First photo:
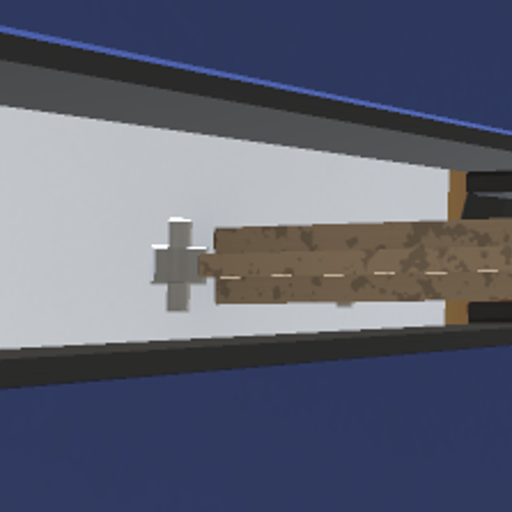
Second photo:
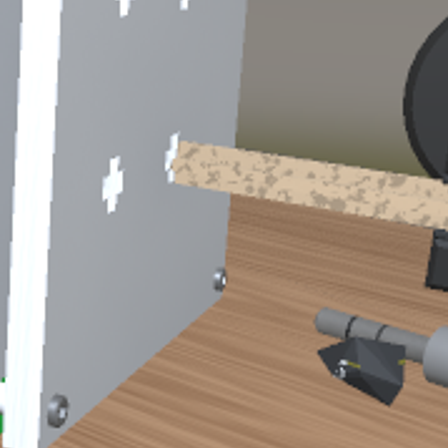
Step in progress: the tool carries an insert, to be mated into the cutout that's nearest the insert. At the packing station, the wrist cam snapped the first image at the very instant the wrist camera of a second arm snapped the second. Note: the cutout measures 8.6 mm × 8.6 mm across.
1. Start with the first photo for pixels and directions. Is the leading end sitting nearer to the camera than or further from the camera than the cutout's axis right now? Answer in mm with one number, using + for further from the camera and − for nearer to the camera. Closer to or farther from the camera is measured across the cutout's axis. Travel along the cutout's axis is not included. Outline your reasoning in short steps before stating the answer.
The first photo: leading end at [218, 266], cutout at [179, 265]
The second photo: leading end at [176, 161], cutout at [173, 157]
Let g be the gap along the axis, d the offset away from the first photo's camera, and s the offset downward in the first photo
s ≈ 0.0 mm
In the first photo it looks 3.6 mm out along the axis: 0.82 g + 0.57 d = 3.6
In the second photo it looks 0.6 mm out along the axis: 0.96 g - 0.29 d - 0.05 s = 0.6
Solving: g = 1.8 mm, d = 3.8 mm
Final answer: +3.8

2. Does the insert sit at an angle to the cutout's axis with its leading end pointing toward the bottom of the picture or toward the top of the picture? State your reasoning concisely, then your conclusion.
Leading end at [218, 266]
20 mm back along its center line: [400, 261]
If it were straight, that would be at [400, 271]
The difference has a component of 9.7 px toward the top of the picture
At about 10.49 px/mm, that's 9.7 / 10.49 = 0.9 mm
Its tail end leans asin(0.9 / 20) = 3° that way, so its leading end points toward the bottom of the picture
Final answer: down

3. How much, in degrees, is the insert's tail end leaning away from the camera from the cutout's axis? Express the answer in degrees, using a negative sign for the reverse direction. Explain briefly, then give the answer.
Leading end at [218, 266]
20 mm back along its center line: [400, 261]
If it were straight, that would be at [400, 271]
The difference has a component of 0.2 px nearer to the camera
At about 4.97 px/mm, that's 0.2 / 4.97 = 0.0 mm
Its tail end leans asin(0.0 / 20) = 0° that way
Final answer: 0
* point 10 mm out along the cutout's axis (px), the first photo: [270, 267]
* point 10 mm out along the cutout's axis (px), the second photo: [226, 163]
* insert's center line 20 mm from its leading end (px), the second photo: [287, 179]
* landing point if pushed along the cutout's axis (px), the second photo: [167, 160]
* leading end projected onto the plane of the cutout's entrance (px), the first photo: [202, 265]

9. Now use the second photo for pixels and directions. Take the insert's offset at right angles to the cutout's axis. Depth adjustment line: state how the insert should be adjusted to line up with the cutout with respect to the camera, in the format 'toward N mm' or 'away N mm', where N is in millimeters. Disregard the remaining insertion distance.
away 3.7 mm
